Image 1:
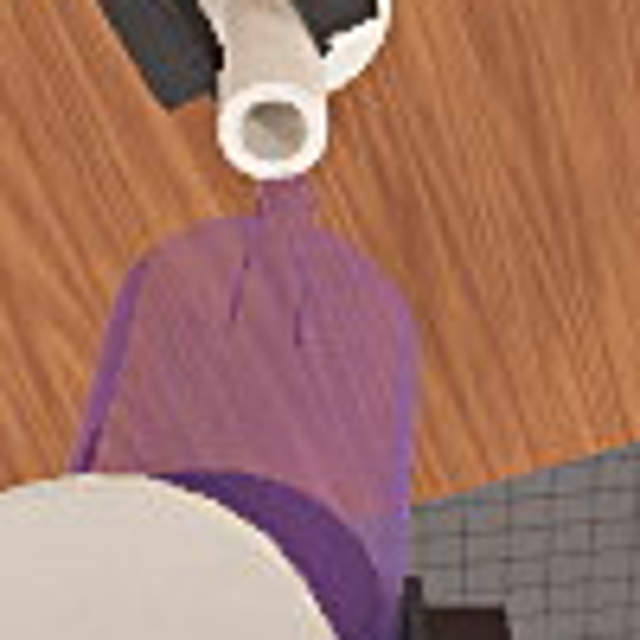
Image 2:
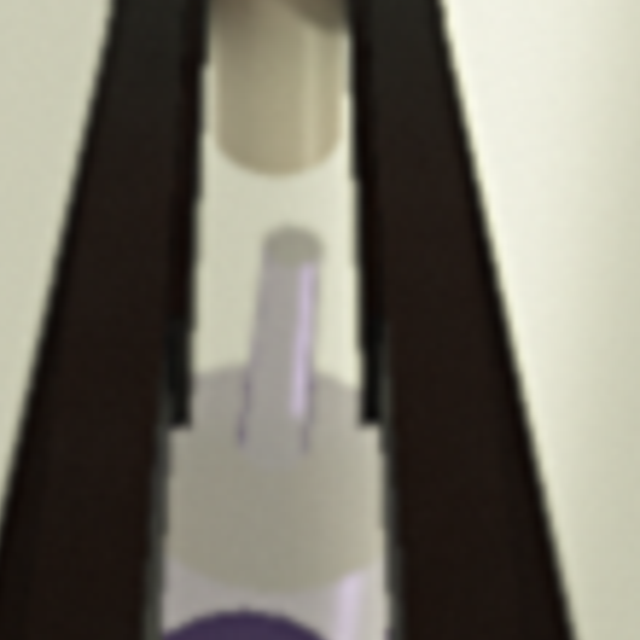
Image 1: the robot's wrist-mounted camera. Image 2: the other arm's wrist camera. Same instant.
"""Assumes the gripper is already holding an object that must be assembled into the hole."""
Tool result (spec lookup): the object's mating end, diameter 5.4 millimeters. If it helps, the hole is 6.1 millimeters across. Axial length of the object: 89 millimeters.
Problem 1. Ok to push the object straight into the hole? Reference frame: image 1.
No. Tilt the object's tail end 5° right, pivoting on its leading end. Move the object 1.1 mm left. Then slide it straight in.
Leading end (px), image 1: (287, 192)
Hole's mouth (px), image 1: (273, 130)
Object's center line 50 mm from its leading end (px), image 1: (227, 563)
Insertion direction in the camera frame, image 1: [0.03, -0.52, 0.85]
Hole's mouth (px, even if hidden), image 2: (277, 129)
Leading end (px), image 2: (293, 245)
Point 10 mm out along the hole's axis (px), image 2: (277, 231)
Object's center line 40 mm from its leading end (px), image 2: (258, 602)
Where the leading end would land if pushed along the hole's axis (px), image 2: (294, 128)
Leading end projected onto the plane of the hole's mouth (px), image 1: (286, 127)
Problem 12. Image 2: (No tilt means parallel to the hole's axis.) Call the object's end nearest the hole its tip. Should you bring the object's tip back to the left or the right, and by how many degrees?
The left, 4°
